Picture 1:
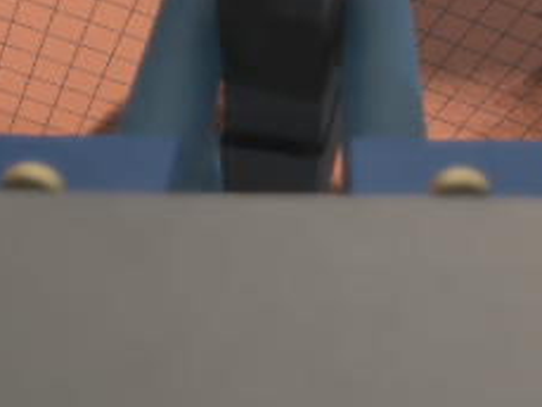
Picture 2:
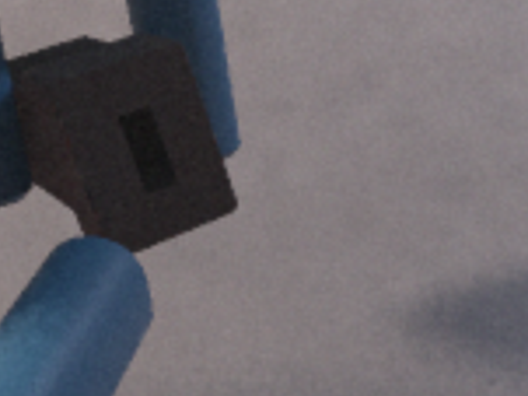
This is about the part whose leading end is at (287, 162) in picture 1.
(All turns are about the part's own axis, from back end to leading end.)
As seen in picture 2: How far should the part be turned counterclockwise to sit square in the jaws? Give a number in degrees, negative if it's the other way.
-10

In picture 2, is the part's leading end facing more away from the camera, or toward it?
toward
